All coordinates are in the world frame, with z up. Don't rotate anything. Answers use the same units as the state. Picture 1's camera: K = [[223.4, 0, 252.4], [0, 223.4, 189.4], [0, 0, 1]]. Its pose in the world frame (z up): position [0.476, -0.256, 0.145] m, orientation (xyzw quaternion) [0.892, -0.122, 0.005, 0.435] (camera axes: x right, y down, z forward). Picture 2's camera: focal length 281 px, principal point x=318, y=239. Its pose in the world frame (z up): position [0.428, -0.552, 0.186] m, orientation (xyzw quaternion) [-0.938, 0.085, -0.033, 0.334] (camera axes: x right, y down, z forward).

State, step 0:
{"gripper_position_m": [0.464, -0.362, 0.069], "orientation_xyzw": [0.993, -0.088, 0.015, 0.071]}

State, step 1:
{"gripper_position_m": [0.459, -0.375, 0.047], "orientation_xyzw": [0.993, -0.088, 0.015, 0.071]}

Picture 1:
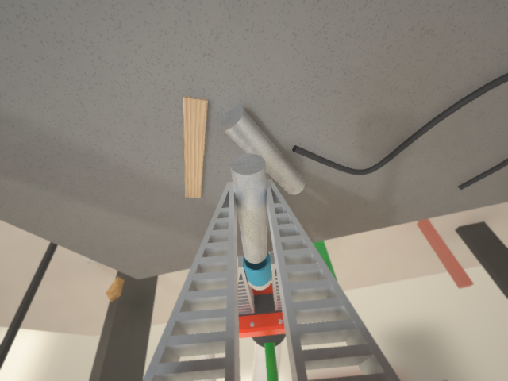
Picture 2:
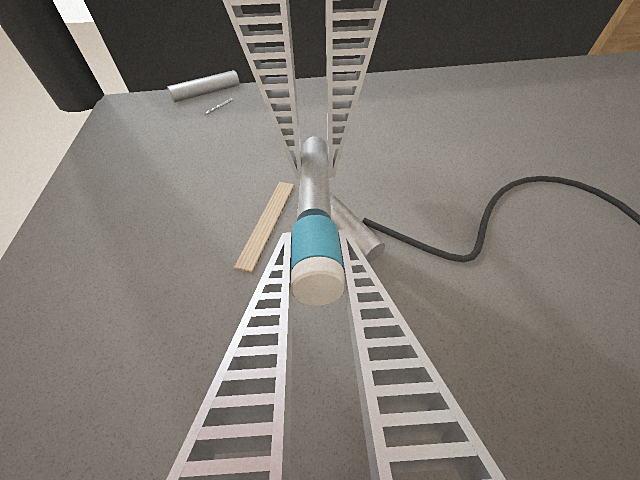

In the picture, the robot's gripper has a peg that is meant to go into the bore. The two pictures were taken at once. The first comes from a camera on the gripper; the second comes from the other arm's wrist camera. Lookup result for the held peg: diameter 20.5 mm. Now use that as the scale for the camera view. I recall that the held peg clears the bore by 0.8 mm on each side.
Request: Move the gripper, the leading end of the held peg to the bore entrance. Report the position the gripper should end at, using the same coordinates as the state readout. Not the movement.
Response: [0.458, -0.384, 0.049]
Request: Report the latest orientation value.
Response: [0.993, -0.088, 0.015, 0.071]
